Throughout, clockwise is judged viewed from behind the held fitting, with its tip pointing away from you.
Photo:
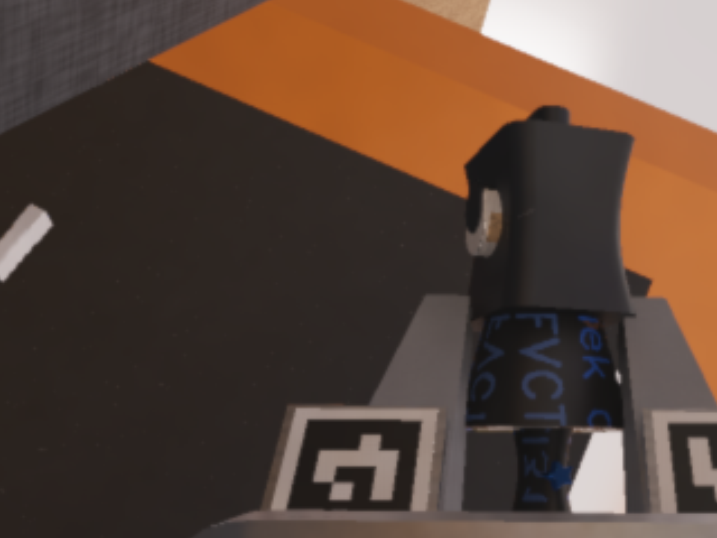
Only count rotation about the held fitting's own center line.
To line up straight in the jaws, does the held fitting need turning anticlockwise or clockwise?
anticlockwise

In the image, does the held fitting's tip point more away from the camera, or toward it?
away
